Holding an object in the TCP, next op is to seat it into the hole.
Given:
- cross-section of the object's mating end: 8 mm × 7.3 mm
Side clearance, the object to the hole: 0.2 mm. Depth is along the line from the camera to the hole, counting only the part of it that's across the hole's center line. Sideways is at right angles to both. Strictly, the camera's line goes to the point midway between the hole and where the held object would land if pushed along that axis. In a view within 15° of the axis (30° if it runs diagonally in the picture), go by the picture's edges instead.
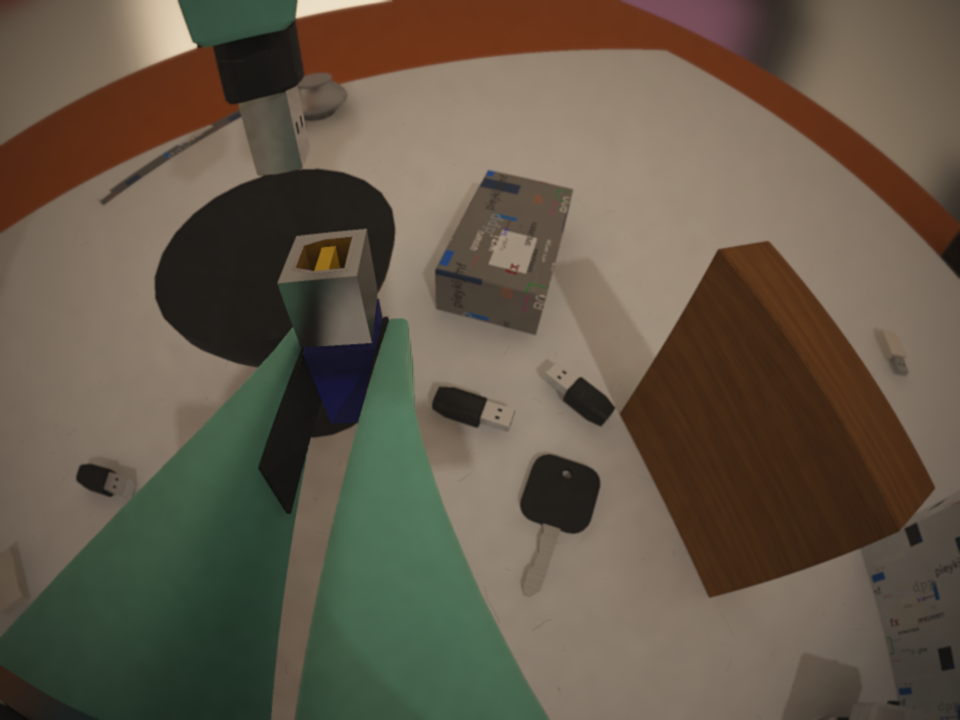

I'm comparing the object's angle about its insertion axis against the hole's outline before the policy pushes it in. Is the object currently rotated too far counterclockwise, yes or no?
Yes.

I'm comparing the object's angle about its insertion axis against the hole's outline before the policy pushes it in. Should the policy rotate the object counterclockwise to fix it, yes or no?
No.

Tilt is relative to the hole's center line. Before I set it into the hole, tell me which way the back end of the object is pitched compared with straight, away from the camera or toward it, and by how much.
Away from the camera by 2°

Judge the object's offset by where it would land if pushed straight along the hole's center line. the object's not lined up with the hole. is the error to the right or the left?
to the left

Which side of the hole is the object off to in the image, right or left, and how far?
Left, 2.7 mm

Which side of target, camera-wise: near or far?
Far.

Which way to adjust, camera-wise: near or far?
Near.
